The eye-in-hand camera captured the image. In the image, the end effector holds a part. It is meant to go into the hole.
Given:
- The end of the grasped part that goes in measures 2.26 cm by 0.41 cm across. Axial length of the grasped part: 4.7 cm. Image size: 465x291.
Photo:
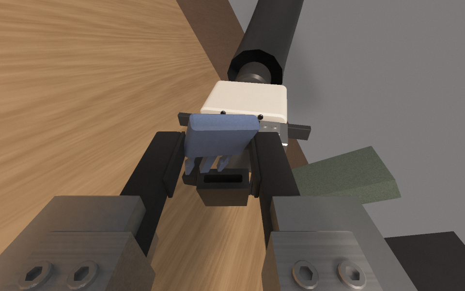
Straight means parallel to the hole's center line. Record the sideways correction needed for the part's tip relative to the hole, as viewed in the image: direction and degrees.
Right, 18°

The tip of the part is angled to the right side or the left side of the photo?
It is angled to the left side.

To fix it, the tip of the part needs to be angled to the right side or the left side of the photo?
It needs to be angled to the right side.

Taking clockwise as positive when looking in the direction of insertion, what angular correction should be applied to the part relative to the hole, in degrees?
13°

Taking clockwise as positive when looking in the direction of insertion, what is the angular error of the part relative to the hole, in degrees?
-13°

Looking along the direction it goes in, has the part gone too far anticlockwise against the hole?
Yes

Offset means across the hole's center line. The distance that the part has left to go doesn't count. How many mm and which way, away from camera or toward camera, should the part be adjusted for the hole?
3.4 mm toward the camera.

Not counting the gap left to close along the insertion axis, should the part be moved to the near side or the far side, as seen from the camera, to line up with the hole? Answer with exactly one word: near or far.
near

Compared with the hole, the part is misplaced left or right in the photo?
Left

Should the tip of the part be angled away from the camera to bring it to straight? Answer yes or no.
no

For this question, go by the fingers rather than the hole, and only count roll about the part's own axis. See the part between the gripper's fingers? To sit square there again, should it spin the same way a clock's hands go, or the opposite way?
It should spin the same way as a clock's hands, by 13°.
